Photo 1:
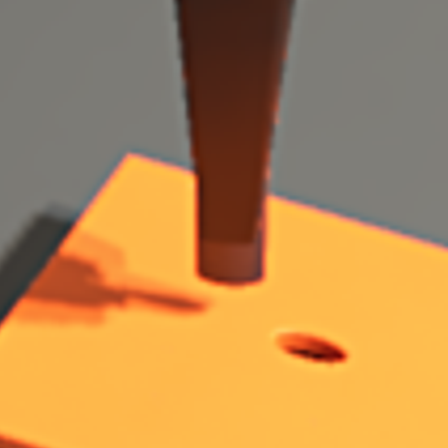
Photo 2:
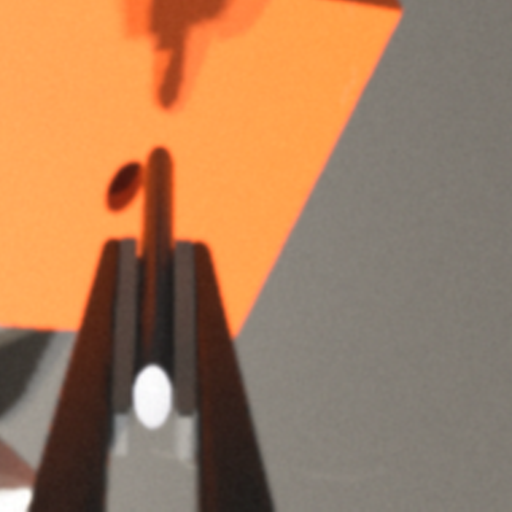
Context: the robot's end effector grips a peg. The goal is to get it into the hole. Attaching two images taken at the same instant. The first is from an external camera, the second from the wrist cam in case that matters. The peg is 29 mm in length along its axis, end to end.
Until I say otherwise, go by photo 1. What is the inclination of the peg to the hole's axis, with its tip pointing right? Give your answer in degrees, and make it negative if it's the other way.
3.2
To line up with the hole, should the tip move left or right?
Right
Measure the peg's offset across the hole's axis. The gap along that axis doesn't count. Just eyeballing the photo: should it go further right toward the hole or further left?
It should go further right.
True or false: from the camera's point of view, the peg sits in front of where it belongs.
False
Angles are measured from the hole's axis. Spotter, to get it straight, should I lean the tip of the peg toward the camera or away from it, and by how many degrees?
Toward the camera, 11.1°
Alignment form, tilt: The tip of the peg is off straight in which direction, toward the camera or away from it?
The tip is off straight by 11.1° away from the camera.
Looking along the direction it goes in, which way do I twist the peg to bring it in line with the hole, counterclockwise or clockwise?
Twist it 17.6° clockwise.
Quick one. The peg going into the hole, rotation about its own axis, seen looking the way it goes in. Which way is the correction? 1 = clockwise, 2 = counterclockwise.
1
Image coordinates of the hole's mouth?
(309, 346)
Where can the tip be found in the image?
(230, 276)
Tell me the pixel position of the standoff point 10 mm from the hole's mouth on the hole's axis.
(317, 285)
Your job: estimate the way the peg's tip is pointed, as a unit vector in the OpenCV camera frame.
[-0.02, 0.64, 0.77]
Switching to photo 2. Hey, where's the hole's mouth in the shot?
(125, 187)
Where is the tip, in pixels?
(159, 170)
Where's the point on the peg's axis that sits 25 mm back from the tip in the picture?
(153, 360)
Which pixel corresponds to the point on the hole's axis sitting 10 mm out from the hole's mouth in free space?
(135, 252)
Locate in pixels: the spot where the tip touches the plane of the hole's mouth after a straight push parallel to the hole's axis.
(150, 126)
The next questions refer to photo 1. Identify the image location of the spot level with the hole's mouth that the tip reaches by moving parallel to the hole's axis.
(226, 320)
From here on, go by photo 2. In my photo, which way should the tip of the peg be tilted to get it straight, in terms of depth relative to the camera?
Toward the camera
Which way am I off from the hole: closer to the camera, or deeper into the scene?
Closer to the camera.
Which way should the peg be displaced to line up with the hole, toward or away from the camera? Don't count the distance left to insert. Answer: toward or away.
away
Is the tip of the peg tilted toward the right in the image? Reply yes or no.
yes
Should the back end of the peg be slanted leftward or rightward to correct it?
It should be slanted rightward.
